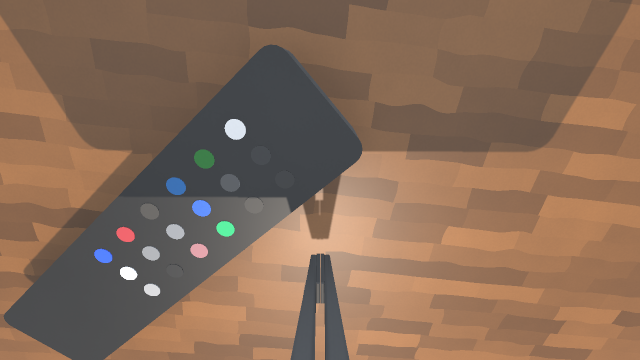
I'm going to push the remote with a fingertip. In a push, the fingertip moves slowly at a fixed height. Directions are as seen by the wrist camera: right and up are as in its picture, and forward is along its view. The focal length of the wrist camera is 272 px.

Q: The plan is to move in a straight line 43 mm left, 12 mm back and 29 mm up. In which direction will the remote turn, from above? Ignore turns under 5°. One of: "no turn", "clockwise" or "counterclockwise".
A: counterclockwise

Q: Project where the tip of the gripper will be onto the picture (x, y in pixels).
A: [210, 197]

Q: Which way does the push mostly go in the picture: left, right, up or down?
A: left

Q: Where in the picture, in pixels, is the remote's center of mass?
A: [169, 234]

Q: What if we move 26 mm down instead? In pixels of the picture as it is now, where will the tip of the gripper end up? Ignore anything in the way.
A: [320, 322]

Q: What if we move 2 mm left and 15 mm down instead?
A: [314, 297]

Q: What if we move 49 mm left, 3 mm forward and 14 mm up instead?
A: [210, 230]
